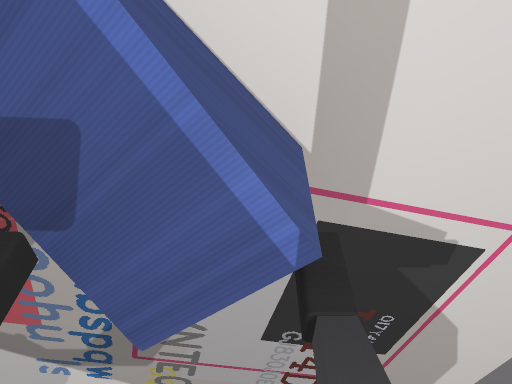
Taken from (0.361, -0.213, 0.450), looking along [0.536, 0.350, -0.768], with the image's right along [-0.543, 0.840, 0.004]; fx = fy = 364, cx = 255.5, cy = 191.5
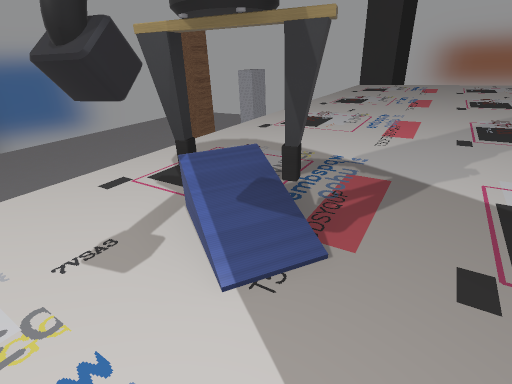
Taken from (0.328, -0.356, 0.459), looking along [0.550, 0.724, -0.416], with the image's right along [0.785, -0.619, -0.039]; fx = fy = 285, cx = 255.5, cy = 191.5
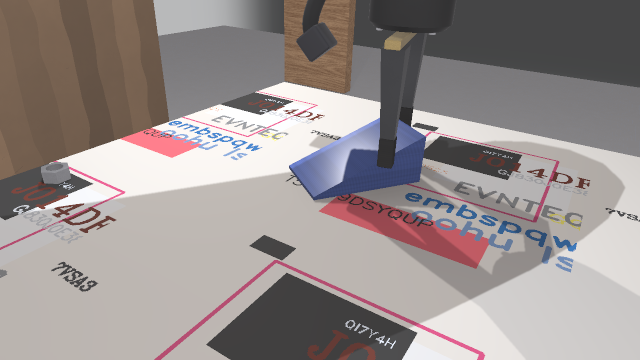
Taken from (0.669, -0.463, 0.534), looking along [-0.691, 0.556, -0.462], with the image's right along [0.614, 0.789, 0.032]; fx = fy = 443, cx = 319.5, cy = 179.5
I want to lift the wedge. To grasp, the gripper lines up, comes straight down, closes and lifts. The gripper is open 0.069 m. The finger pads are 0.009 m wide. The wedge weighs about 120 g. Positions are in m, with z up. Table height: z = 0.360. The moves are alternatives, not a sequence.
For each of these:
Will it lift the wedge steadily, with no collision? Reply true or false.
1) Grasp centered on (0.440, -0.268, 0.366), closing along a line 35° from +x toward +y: false
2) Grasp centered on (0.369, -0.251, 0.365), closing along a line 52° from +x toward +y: false
